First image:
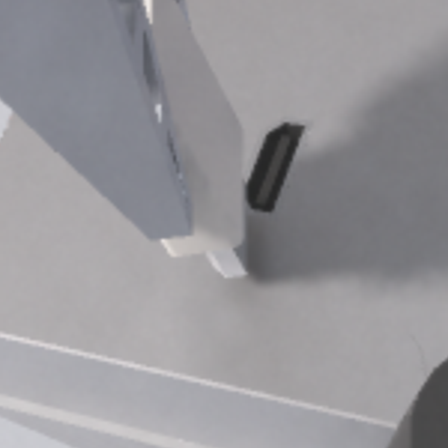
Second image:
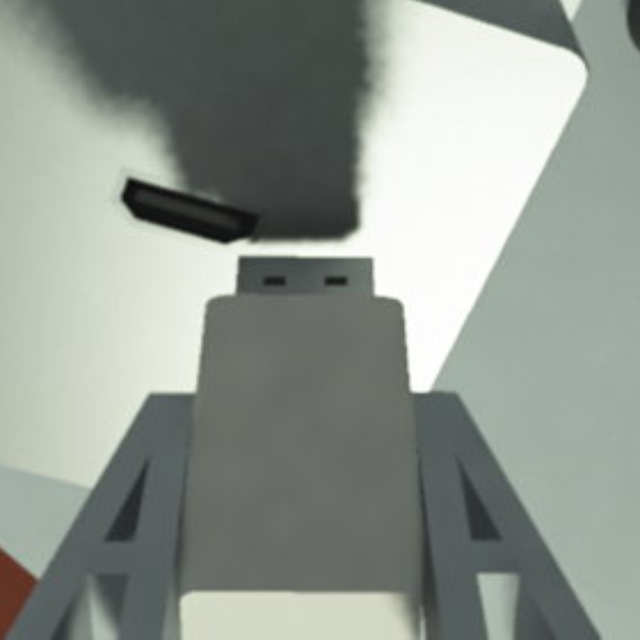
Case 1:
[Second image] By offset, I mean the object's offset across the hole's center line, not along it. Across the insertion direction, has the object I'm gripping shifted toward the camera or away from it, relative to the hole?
It has shifted away from the camera.
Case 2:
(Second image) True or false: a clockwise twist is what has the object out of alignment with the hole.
False
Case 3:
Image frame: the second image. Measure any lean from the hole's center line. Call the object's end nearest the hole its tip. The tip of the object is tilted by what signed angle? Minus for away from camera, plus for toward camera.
+4°
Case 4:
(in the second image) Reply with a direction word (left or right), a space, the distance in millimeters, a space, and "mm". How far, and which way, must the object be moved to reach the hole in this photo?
left 13 mm
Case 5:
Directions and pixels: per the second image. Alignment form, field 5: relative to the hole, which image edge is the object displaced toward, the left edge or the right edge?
Right edge
